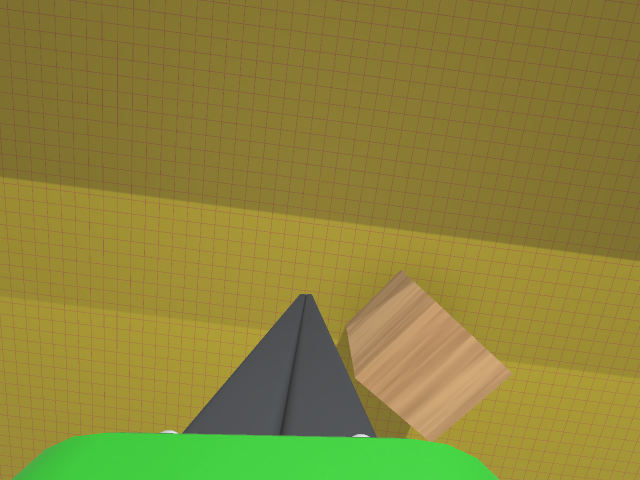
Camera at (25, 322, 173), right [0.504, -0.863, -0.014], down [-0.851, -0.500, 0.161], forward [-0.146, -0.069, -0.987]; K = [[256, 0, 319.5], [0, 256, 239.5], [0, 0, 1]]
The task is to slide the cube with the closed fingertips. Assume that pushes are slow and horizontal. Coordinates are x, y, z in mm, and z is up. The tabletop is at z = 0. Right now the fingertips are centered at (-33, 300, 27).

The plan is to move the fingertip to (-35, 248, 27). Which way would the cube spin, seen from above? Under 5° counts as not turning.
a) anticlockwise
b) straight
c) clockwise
a
